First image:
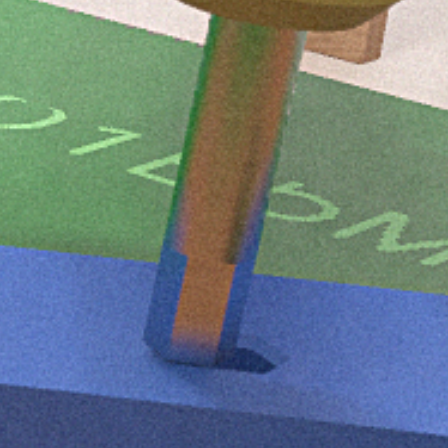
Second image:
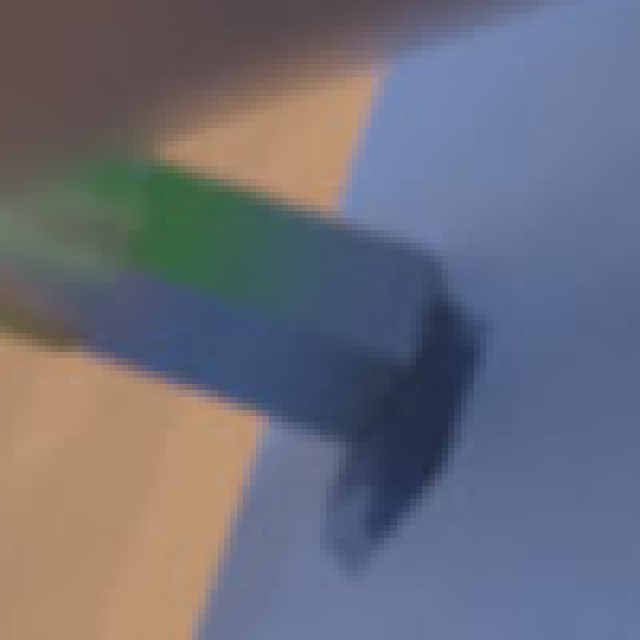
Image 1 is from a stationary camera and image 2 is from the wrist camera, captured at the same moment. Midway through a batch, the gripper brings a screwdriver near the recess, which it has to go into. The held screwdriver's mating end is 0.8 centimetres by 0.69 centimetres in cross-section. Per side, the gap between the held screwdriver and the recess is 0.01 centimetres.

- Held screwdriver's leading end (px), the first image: (187, 352)
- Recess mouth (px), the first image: (231, 351)
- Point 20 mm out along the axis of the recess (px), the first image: (267, 134)
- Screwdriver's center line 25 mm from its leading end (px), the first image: (246, 78)
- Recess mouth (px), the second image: (400, 435)
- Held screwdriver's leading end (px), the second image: (390, 345)
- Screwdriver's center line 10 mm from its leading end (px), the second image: (102, 245)
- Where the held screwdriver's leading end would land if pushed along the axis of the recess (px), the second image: (400, 349)
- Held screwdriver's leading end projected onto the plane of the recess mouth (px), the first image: (186, 356)
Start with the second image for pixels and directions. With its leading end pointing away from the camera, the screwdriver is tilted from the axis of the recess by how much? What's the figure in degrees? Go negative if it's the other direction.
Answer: 1.1
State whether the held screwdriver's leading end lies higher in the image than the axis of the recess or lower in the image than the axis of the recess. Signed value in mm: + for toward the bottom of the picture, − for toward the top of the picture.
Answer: -2.6
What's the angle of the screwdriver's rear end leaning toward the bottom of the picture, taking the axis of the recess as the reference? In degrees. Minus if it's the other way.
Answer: 2.9
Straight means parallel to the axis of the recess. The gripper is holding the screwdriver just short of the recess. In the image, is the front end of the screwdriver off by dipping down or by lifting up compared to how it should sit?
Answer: up
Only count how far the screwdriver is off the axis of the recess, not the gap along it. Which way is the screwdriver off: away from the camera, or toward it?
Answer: away
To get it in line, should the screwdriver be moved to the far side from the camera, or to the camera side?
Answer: To the camera side, 3.9 mm.
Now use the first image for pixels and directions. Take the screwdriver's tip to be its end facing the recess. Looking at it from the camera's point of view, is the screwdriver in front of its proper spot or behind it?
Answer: front
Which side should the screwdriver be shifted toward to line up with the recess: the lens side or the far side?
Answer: the far side
